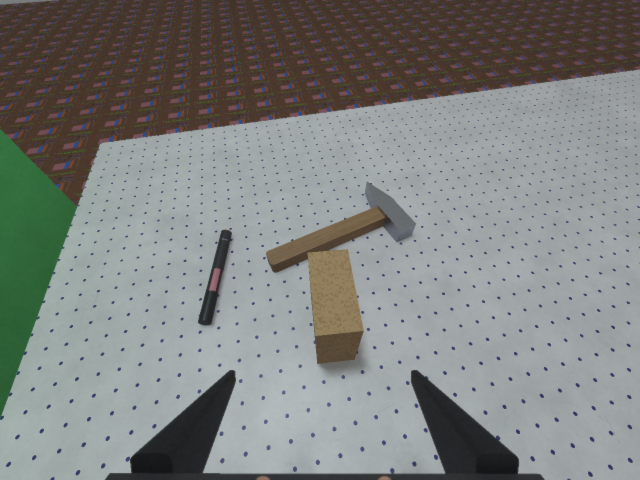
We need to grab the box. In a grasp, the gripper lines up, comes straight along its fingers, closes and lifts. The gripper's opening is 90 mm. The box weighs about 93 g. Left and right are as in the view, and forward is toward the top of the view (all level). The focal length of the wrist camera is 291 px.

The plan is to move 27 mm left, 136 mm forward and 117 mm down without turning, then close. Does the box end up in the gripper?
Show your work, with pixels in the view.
Open fingertips: (258, 267) and (338, 267)
Their height above the table: 74 mm
Way in: a finger hits the box at (343, 279).
Answer: No.
